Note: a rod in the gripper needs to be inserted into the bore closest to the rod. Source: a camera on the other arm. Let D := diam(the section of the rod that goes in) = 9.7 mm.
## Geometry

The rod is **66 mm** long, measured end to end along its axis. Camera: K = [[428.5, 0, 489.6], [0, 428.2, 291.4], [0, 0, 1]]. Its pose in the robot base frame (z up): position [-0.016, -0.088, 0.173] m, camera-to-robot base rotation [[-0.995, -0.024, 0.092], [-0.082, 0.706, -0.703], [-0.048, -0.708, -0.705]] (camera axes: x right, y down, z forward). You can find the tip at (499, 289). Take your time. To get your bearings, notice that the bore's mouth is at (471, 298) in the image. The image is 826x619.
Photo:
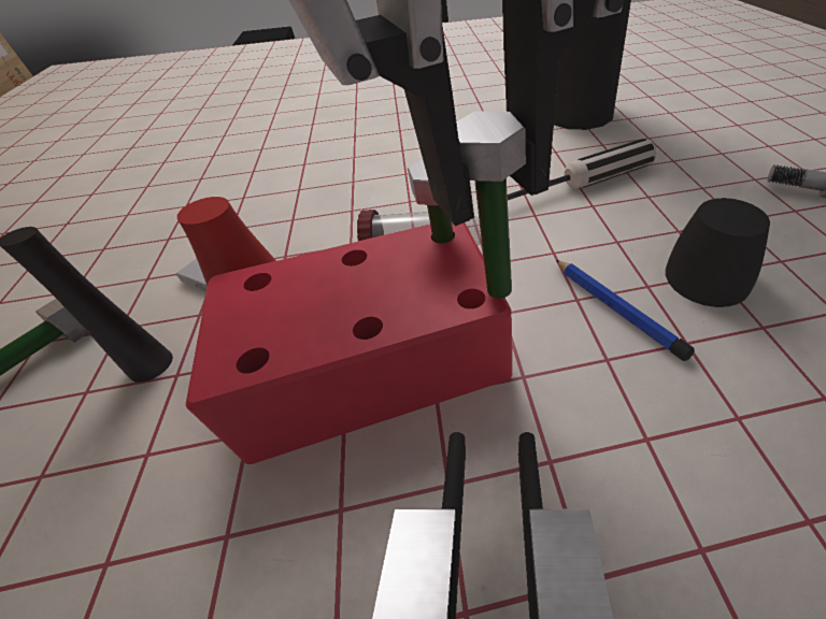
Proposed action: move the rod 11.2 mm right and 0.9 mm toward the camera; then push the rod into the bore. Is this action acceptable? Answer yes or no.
No. That move goes the wrong way. Swing the rod's upper end 2.5 deg away from the camera, pivoting on its tip. Move the rod 11.2 mm left and 0.9 mm toward the camera. Then push it straight in.
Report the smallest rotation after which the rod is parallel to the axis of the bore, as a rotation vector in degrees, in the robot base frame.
[3, -1, 0]
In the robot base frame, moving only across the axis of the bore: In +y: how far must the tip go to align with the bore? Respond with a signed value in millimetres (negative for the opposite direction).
+2.5
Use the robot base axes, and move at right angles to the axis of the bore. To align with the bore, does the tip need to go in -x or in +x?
+x
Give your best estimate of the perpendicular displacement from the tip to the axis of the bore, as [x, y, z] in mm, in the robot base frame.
[11.0, 2.5, 0.0]
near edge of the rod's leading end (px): (500, 298)
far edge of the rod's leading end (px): (498, 280)
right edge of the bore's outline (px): (485, 297)
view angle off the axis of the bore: 44.5 deg
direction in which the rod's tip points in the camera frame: [0.07, 0.67, 0.74]
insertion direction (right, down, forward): [0.05, 0.71, 0.70]
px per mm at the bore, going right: 2.6
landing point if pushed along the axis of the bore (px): (499, 294)
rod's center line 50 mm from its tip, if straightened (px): (494, 172)
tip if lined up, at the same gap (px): (470, 293)
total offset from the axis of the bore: 11.3 mm
